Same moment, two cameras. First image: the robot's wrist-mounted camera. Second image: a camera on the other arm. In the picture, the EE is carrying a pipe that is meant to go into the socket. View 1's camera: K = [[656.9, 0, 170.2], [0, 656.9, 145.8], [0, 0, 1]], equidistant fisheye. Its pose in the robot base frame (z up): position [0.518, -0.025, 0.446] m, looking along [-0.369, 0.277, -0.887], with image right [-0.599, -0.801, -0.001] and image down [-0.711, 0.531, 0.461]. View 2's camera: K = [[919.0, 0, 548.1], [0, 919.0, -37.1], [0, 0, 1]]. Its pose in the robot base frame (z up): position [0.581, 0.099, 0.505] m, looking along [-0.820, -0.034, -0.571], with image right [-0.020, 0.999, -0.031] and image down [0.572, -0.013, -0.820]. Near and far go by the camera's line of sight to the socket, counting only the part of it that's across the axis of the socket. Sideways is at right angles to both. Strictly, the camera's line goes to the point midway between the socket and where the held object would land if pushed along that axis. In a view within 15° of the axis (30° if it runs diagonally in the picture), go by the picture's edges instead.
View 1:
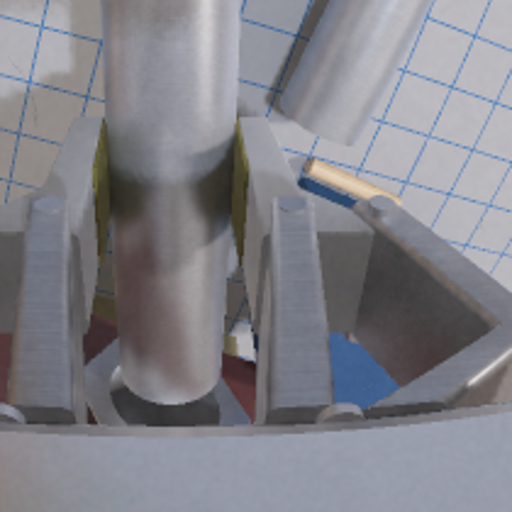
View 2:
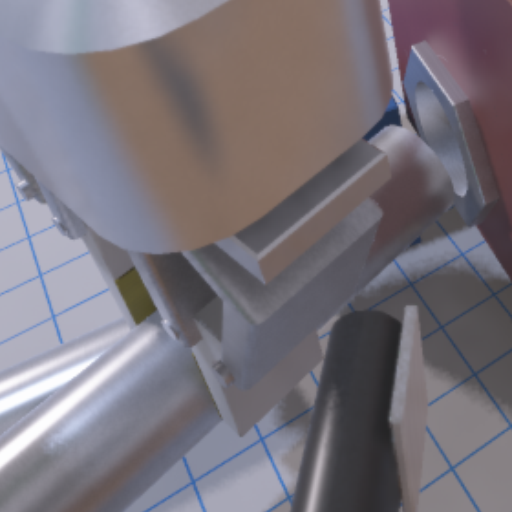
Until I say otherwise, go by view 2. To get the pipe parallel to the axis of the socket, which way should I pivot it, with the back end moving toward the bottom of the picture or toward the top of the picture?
up
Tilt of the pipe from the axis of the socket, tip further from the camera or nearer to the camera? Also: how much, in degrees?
further, 15°
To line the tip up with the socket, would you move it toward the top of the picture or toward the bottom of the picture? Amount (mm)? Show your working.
Tip at [416, 168], socket at [440, 138]
Gap along the axis ≈ 8.4 mm
Pushed straight in, it lands at [445, 155]
Its miss has a component of 17.8 px toward the bottom of the picture
Scale that way ≈ 3.74 px/mm
Offset = 17.8 / 3.74 = 4.8 mm
So: up, 4.8 mm
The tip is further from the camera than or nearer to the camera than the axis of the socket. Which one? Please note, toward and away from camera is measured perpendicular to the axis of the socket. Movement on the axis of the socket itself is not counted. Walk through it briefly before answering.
View 2: tip at [416, 168], socket at [440, 138]
View 1: tip at [170, 366], socket at [166, 399]
Let g be the gap along the axis, d the offset away from view 2's camera, and s the offset downward in view 2
s ≈ 4.8 mm
In view 2 it looks 8.6 mm out along the axis: 0.97 g + 0.23 d = 8.6
In view 1 it looks 8.4 mm out along the axis: 0.71 g + 0.67 d + 0.24 s = 8.4
Solving: g = 8.4 mm, d = 1.9 mm
So: further
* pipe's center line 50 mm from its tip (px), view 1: [170, 214]
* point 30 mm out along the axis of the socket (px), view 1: [211, 327]
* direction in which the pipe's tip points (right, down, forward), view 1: [0.00, 0.89, 0.46]
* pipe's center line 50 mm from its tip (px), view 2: [265, 299]
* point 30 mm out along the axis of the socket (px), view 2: [333, 183]
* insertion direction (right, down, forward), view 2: [0.87, -0.31, 0.39]
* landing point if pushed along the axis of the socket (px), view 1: [159, 385]
